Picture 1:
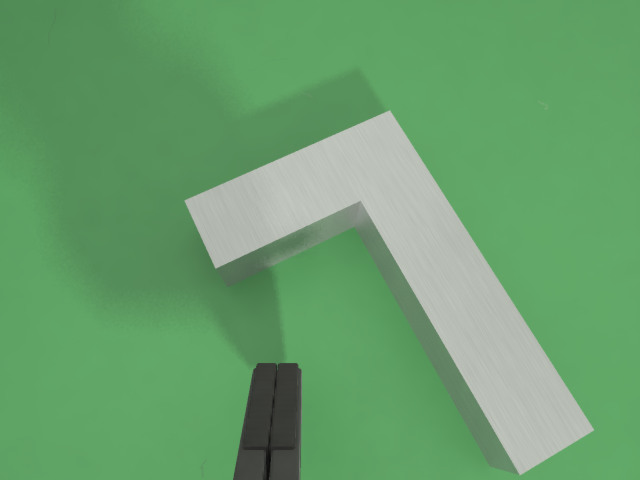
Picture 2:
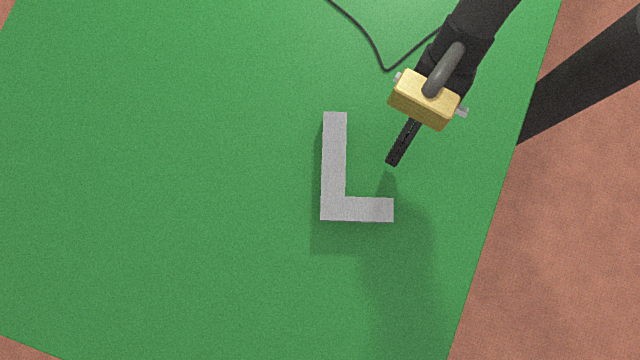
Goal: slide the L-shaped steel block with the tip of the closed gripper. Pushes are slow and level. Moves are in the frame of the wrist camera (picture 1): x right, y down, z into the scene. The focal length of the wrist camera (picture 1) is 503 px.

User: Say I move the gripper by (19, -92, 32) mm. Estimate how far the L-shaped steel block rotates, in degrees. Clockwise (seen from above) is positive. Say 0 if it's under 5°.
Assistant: 32
